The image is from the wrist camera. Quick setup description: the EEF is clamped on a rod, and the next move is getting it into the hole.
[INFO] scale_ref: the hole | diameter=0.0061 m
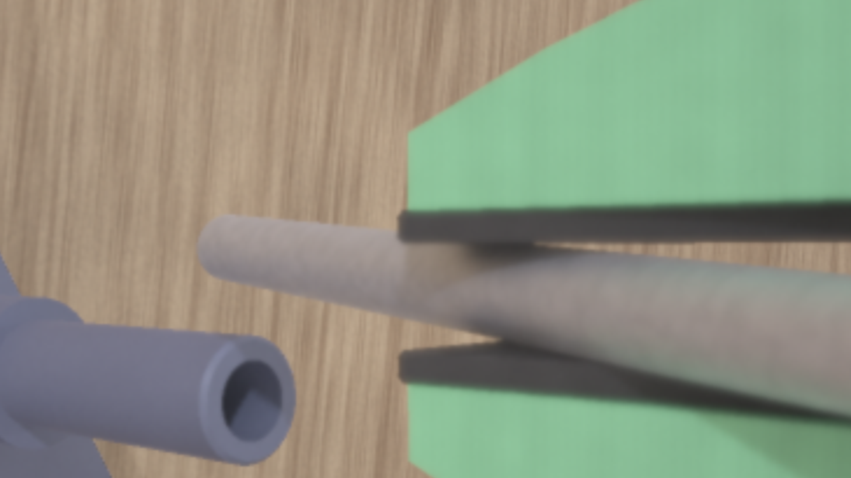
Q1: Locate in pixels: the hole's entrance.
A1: (252, 400)
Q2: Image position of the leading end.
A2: (228, 247)
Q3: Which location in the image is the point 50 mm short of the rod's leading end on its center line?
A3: (801, 336)
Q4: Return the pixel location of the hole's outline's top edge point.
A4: (255, 359)
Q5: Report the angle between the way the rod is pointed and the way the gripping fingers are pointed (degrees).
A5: 28°
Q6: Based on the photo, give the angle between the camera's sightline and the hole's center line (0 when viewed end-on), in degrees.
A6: 45°
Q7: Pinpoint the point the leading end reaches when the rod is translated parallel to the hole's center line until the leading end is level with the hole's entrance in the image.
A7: (183, 247)
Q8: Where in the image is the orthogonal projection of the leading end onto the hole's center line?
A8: (299, 407)
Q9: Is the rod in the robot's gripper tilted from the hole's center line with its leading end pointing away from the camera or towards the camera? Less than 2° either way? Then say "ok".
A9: away
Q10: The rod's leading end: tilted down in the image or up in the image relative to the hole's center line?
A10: up
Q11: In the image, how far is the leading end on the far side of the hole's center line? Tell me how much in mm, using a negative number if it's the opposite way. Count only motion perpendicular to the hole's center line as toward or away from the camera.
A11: -7.6
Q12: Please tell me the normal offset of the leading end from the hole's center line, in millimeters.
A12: 13.2 mm
